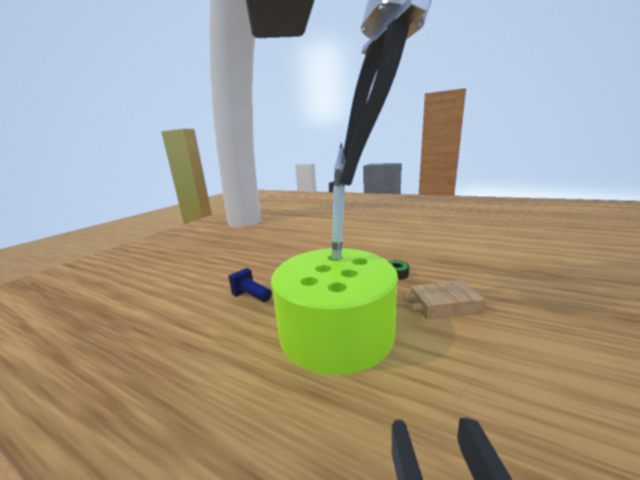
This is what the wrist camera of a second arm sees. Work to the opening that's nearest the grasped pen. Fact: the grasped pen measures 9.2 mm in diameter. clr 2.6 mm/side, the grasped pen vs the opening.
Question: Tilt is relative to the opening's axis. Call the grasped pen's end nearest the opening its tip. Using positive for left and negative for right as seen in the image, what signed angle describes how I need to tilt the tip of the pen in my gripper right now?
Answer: -4°

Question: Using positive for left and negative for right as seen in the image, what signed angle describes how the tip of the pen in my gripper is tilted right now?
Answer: 4°

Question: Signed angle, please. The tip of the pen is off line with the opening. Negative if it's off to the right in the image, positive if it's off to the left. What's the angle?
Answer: 4°

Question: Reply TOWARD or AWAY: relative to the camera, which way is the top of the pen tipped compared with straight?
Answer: TOWARD

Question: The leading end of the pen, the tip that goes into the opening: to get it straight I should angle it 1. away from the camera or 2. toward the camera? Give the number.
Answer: 2
